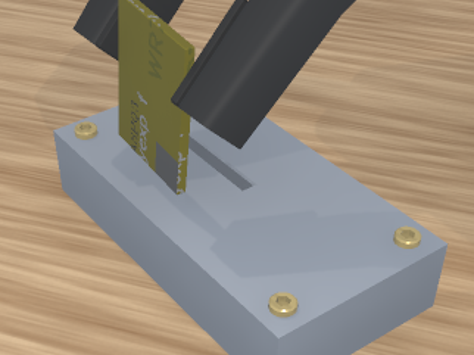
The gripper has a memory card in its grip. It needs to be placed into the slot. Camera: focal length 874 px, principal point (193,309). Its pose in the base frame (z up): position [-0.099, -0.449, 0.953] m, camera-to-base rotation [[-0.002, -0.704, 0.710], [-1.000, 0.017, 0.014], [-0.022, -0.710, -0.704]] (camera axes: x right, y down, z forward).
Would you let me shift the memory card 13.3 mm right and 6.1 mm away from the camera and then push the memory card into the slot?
No. Tilt the memory card's top 5° left, pivoting on its leading end. Roll it 3° counterclockwise, as seen from its top. Then make that move, and slide it straight in.
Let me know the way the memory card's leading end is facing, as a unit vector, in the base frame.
[0.00, 0.08, -1.00]
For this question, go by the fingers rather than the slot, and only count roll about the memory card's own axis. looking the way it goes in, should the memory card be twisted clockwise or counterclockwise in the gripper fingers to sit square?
counterclockwise
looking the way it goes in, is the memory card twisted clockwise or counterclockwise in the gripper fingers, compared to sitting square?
clockwise
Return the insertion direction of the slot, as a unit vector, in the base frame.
[0.00, 0.00, -1.00]
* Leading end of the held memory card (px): (150,162)
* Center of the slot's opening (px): (213,159)
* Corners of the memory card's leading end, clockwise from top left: (118,135), (127,132), (185,192), (176,195)
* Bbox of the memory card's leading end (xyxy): [118, 132, 185, 195]
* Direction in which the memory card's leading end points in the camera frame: [-0.06, 0.71, 0.70]
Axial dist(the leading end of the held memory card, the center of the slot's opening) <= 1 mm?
No
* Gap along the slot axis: 3.9 mm
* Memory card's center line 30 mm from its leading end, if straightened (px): (141,28)
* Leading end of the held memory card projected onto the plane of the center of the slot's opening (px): (151,178)
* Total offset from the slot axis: 14.6 mm
